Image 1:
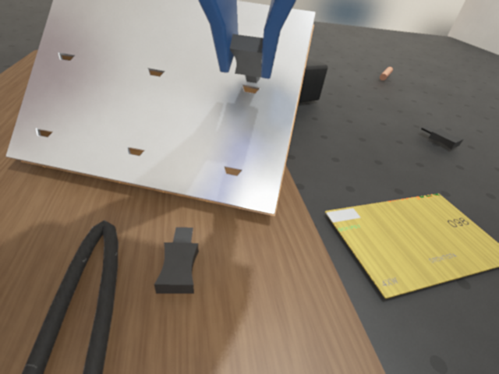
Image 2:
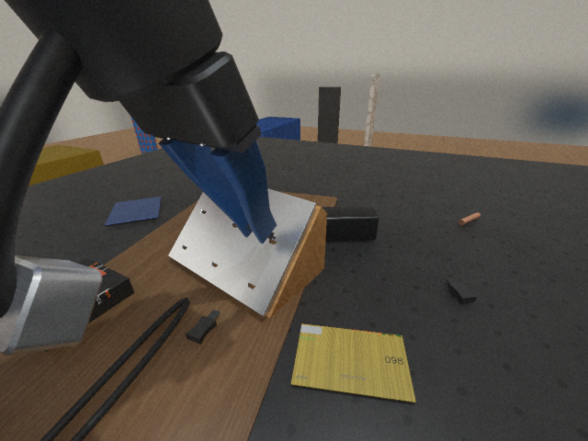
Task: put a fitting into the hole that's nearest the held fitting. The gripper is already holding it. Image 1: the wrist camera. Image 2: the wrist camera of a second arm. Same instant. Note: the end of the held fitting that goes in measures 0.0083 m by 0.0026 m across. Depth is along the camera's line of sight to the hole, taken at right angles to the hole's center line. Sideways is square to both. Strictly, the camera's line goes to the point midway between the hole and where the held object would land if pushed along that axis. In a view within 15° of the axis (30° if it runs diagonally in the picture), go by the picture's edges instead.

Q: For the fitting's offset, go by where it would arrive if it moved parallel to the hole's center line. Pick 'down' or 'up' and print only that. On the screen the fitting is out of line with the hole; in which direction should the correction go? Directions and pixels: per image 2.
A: down
